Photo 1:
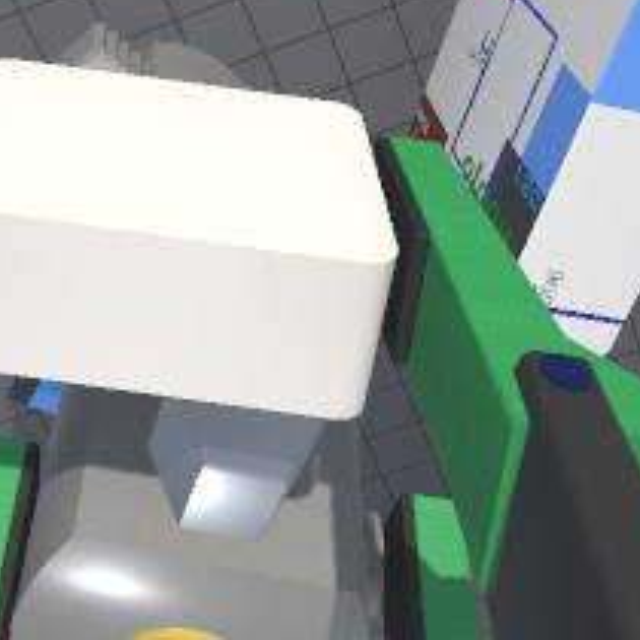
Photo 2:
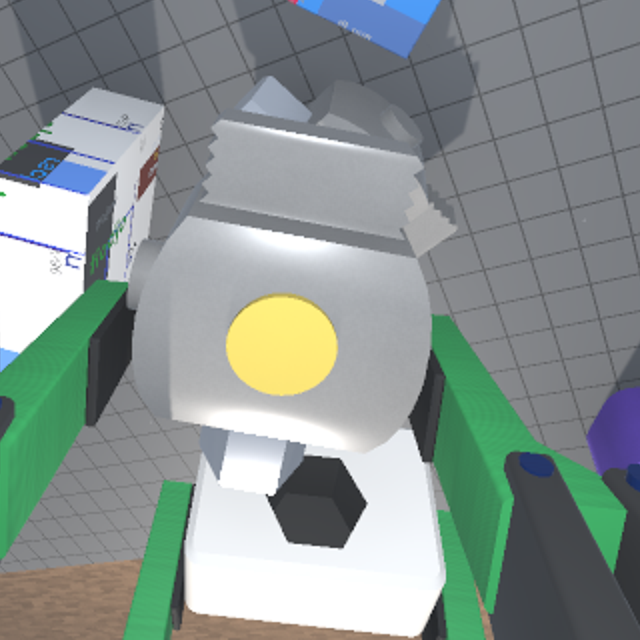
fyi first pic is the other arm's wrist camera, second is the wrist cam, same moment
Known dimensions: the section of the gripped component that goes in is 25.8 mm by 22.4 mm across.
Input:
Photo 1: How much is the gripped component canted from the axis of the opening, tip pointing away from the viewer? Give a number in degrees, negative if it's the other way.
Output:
-16

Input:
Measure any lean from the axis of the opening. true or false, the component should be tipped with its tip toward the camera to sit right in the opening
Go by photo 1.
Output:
false

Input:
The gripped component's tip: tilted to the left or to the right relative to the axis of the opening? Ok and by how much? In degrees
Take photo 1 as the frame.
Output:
Right, 7°

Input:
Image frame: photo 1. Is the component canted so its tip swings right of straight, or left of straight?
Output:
Right
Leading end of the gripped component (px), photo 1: x=249, y=399
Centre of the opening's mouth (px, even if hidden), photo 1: x=145, y=310
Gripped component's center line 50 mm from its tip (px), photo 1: x=187, y=543
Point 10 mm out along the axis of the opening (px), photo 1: x=138, y=364
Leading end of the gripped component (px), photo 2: x=249, y=456
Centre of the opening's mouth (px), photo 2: x=315, y=498
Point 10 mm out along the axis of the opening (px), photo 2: x=320, y=475
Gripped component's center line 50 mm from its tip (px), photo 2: x=288, y=274
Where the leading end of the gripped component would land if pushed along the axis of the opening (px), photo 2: x=246, y=488
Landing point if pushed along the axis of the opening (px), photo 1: x=262, y=324

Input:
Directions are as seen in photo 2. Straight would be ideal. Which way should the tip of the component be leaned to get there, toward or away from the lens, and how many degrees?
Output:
Away from the lens, 17°

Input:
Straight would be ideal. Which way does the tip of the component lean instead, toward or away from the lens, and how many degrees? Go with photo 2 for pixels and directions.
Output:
Toward the lens, 17°
